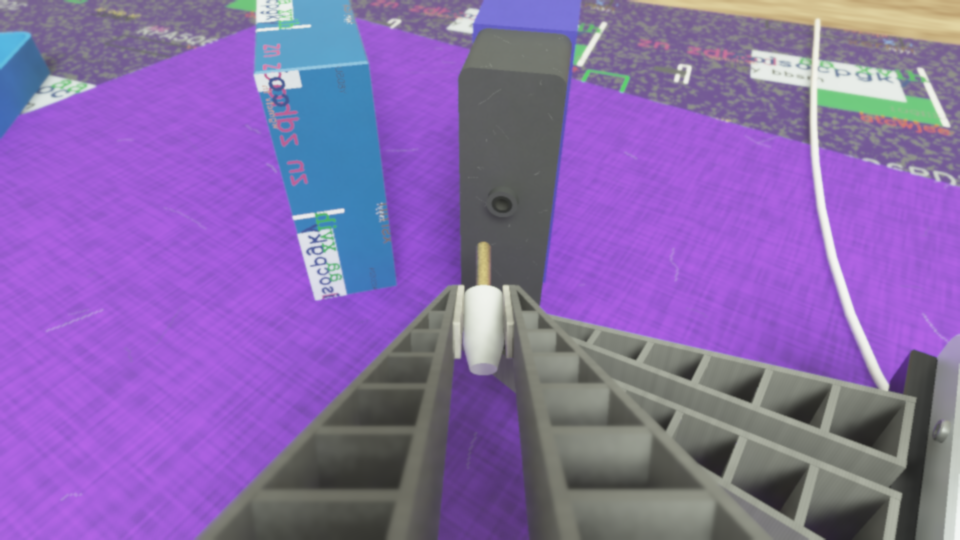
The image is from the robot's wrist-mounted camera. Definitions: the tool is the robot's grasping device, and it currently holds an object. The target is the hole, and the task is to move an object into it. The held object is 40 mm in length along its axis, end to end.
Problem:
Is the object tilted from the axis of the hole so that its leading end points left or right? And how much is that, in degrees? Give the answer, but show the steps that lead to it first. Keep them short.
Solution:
Leading end at (483, 244)
30 mm back along its center line: (483, 334)
If it were straight, that would be at (464, 320)
The difference has a component of 22.0 px right
At about 3.87 px/mm, that's 22.0 / 3.87 = 5.7 mm
Its tail end leans asin(5.7 / 30) = 11° that way, so its leading end points left
=> Left, 11°
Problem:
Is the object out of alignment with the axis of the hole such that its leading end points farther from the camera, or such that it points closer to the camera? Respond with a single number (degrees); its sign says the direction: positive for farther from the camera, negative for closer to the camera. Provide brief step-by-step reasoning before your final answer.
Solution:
If it were straight, the object would be seen about 42° from end-on
It's seen about 52° from end-on
Its tail end leans 52 - 42 = 10° farther from the camera, so its leading end points closer to the camera
=> -10
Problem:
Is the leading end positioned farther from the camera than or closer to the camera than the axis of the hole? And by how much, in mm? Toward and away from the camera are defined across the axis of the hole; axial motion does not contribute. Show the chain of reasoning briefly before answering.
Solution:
Leading end at (483, 244), hole at (501, 204)
Gap along the axis ≈ 17.3 mm
Pushed straight in, it lands at (492, 209)
Its miss has a component of 7.1 px farther from the camera
Scale that way ≈ 2.54 px/mm
Offset = 7.1 / 2.54 = 2.8 mm
=> Farther, 2.8 mm
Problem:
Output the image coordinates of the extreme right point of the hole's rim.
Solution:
(508, 206)
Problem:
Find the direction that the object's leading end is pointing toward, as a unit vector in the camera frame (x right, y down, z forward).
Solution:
[0.00, -0.81, 0.59]
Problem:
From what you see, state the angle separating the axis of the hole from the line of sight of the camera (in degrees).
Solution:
37°
